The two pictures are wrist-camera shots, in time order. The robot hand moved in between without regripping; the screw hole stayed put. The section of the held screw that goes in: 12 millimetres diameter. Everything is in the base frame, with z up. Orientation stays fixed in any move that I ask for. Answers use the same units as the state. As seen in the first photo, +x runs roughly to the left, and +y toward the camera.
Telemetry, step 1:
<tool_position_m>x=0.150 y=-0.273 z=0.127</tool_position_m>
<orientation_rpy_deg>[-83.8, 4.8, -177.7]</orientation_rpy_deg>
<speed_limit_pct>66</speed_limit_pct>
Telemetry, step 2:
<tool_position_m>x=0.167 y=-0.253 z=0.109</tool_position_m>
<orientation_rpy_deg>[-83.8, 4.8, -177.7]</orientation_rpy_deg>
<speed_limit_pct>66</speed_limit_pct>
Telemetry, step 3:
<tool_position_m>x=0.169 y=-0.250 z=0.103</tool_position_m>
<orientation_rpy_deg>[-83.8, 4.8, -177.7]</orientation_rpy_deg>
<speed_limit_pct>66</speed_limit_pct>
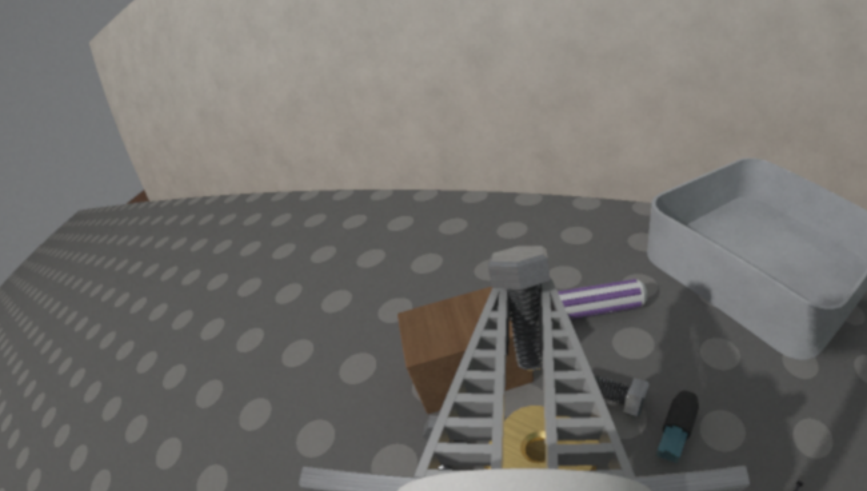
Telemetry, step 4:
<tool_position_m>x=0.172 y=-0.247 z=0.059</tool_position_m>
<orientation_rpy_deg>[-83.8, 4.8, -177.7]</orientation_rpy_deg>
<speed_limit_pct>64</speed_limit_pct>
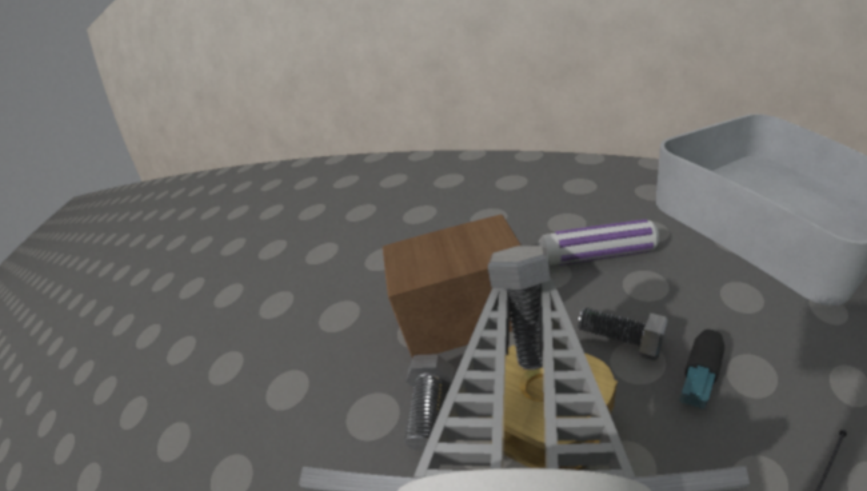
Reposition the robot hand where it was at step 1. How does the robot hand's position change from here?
x=-0.022 y=-0.026 z=0.068
